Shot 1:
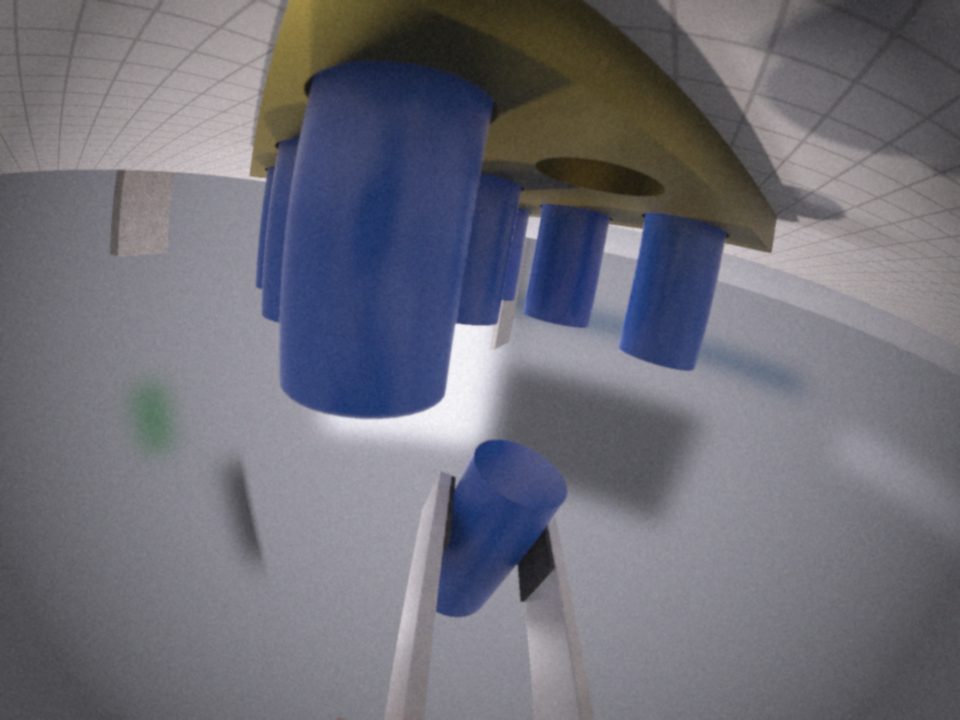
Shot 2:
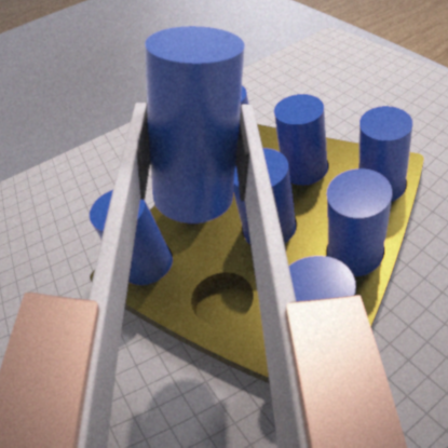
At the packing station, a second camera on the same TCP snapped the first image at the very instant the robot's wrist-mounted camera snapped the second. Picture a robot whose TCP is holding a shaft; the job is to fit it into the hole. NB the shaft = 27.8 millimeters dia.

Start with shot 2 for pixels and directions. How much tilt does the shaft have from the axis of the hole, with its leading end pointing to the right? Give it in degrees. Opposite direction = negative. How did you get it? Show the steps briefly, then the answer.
Leading end at [192, 194]
50 mm back along its center line: [194, 62]
If it were straight, that would be at [152, 71]
The difference has a component of 43.3 px to the right
At about 3.54 px/mm, that's 43.3 / 3.54 = 12.2 mm
Its tail end leans asin(12.2 / 50) = 14° that way, so its leading end points to the left
Answer: -14
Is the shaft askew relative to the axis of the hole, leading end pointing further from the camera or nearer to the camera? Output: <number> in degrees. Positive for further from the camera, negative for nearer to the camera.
0
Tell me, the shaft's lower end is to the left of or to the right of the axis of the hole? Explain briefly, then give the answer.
Leading end at [192, 194], hole at [222, 297]
Gap along the axis ≈ 75.7 mm
Pushed straight in, it lands at [230, 296]
Its miss has a component of 7.9 px to the right
Scale that way ≈ 2.11 px/mm
Offset = 7.9 / 2.11 = 3.7 mm
Answer: right
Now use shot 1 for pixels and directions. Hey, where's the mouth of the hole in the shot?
[600, 178]
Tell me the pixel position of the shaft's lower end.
[522, 471]
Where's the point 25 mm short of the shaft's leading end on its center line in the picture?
[485, 530]
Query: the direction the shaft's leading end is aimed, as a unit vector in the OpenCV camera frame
[0.39, -0.86, -0.32]
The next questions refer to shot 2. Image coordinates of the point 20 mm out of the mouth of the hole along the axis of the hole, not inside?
[213, 277]
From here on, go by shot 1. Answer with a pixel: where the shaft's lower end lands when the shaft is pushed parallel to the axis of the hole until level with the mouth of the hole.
[583, 174]
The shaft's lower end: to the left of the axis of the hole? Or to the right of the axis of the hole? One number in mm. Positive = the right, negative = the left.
-3.8
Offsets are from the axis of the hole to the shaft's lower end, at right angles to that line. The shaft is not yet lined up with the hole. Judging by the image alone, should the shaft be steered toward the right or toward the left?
Toward the right
